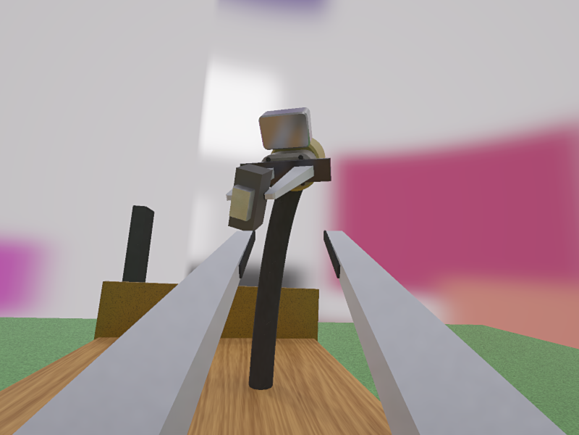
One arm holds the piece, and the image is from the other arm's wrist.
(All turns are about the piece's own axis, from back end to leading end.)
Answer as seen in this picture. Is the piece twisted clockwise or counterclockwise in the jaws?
Clockwise
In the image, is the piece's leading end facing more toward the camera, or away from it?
Toward
